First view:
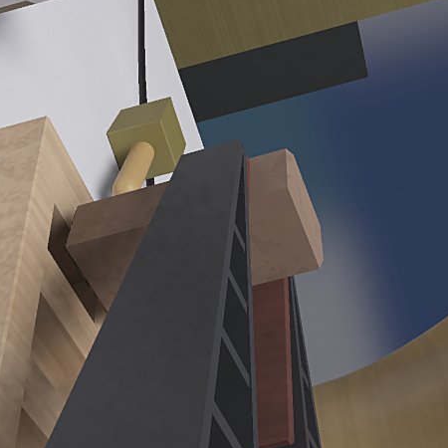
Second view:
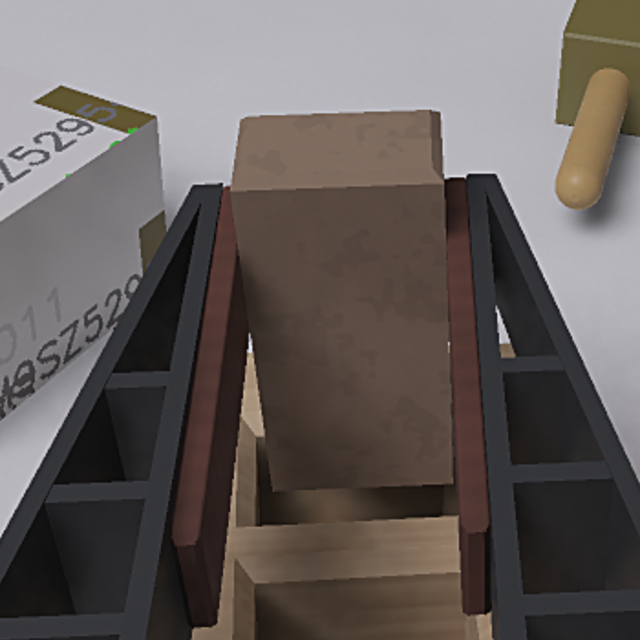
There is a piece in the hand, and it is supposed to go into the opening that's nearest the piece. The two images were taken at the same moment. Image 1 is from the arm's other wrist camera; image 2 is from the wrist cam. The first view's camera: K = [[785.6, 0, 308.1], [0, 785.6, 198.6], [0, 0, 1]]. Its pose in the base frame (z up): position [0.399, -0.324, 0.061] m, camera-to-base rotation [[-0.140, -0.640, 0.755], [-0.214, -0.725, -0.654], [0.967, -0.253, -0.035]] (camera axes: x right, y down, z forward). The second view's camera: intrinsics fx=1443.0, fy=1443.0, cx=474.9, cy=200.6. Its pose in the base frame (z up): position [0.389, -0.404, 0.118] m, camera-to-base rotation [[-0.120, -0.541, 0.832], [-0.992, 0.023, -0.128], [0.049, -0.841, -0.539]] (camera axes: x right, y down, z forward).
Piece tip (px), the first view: (90, 265)
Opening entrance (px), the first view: (82, 262)
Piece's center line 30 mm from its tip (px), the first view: (258, 220)
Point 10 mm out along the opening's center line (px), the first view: (139, 248)
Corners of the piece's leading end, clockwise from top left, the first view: (74, 214), (114, 279), (106, 314), (63, 248)
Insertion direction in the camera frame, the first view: [-0.97, 0.25, 0.04]
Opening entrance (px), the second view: (355, 461)
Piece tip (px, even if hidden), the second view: (364, 454)
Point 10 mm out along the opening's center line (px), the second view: (356, 385)
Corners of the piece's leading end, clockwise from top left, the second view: (288, 426), (441, 419), (443, 483), (283, 490)
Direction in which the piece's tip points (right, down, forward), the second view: [0.01, 0.79, 0.61]
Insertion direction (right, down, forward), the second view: [-0.05, 0.84, 0.54]
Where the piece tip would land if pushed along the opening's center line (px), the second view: (364, 461)
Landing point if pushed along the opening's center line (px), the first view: (85, 266)
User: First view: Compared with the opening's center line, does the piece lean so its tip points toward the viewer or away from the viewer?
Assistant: Away
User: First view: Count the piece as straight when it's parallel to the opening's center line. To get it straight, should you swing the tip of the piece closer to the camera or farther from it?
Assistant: closer
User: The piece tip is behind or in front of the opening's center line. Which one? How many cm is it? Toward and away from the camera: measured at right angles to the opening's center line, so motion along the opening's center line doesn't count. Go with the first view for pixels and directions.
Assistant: Behind, 0.06 cm
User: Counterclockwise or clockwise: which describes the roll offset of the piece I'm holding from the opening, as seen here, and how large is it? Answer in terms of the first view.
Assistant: Clockwise, 4°.
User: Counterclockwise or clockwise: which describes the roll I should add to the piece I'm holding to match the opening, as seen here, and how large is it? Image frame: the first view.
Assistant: Counterclockwise, 4°.
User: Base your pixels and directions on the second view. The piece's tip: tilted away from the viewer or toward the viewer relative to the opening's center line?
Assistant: Away
